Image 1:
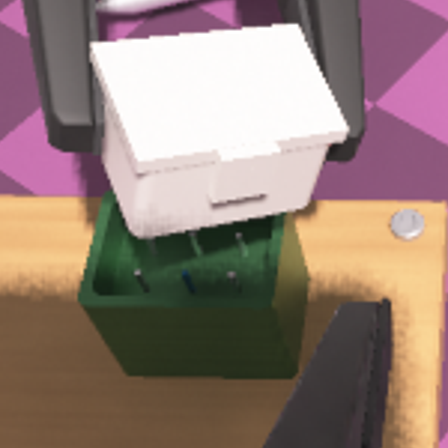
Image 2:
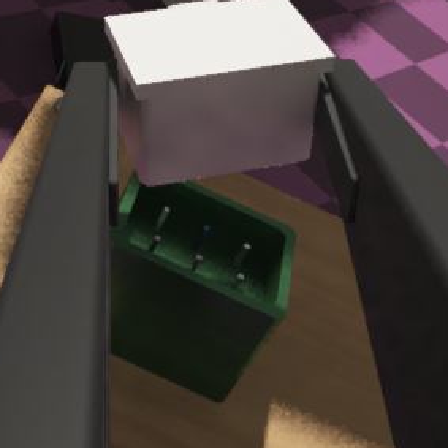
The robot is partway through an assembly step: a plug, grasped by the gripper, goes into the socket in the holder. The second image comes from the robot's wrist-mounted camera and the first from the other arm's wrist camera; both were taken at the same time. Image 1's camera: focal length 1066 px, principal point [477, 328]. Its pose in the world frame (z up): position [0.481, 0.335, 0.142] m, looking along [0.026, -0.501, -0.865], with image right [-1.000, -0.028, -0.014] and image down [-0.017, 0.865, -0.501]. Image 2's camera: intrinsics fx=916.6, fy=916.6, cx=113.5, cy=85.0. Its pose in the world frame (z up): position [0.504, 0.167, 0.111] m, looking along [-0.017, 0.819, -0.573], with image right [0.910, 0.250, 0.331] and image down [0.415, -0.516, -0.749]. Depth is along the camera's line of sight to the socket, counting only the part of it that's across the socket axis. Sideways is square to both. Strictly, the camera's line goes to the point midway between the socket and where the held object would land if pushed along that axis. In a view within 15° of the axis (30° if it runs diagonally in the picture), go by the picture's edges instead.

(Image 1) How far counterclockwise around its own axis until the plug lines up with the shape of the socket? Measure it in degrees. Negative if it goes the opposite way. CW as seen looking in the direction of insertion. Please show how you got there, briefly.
Across its leading end, its midline runs from [112, 188] to [289, 159]
Matched to the socket, that would run from [109, 150] to [294, 194]
So it's rolled about 28° counterclockwise
=> -28
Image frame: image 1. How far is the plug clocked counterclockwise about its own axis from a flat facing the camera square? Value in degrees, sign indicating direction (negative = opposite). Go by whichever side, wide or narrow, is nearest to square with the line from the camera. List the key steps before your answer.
Across its leading end, its midline runs from [112, 188] to [289, 159]
Square to the camera, that would run from [110, 150] to [294, 194]
So it's rolled about 29° counterclockwise
=> 29
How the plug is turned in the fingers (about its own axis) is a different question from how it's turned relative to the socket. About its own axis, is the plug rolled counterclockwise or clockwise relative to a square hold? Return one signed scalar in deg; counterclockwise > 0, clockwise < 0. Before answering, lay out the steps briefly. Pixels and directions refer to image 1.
Across its leading end, its midline runs from [112, 188] to [289, 159]
Square in the fingers, that would run from [108, 170] to [294, 175]
So it's rolled about 13° counterclockwise
=> 13
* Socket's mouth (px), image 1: [185, 246]
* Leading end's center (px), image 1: [204, 173]
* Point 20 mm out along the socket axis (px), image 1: [140, 144]
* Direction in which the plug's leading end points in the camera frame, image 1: [-0.34, 0.49, 0.81]
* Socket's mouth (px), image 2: [207, 234]
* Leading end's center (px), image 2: [210, 139]
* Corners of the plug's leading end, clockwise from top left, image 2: [113, 118], [268, 95], [313, 161], [142, 189]
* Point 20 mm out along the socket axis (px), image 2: [272, 125]
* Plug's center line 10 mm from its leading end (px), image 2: [213, 70]
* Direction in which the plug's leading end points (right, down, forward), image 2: [0.01, 0.83, 0.55]
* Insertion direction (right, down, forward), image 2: [-0.33, 0.75, 0.57]
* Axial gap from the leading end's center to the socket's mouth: 14.6 mm
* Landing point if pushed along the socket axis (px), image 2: [166, 218]
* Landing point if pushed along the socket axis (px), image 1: [231, 245]
